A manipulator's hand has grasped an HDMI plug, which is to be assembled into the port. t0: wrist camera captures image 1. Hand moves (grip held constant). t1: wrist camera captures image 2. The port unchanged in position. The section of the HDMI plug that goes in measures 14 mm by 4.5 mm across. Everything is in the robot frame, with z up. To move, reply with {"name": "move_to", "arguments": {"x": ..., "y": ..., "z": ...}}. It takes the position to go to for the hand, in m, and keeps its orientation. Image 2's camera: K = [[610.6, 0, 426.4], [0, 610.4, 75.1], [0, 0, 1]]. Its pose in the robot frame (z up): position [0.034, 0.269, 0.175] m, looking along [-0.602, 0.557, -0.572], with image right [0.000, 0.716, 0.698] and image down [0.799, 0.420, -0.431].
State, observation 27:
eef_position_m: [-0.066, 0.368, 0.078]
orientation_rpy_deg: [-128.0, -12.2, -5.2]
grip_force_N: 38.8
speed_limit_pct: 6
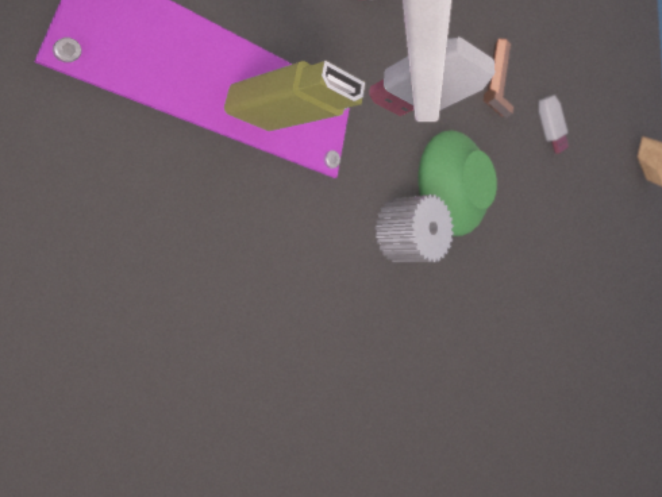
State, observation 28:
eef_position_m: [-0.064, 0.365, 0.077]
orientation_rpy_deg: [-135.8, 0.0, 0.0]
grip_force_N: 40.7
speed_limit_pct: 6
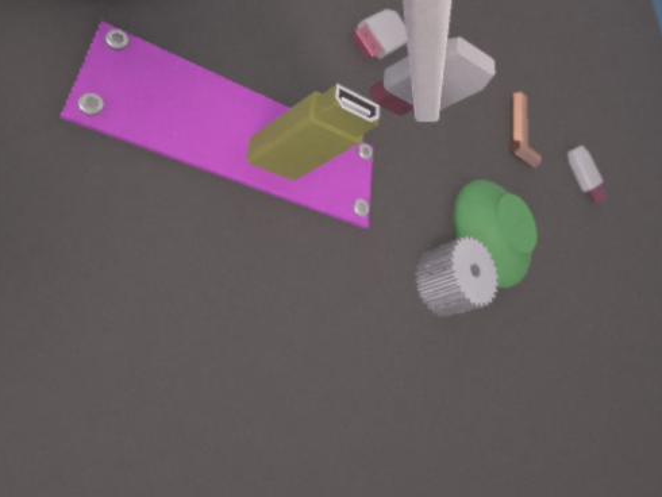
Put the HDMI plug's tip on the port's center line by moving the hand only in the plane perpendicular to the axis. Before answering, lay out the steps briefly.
Now at [-0.064, 0.365, 0.077]
Move by [-0.006, 0.000, 0.000]
x: -0.064 - 0.006 = -0.070
y: 0.365 + 0.000 = 0.365
z: 0.077 + 0.000 = 0.077
=> {"name": "move_to", "arguments": {"x": -0.070, "y": 0.365, "z": 0.077}}

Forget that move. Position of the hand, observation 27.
[-0.066, 0.368, 0.078]

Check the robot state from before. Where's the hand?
[-0.064, 0.365, 0.077]
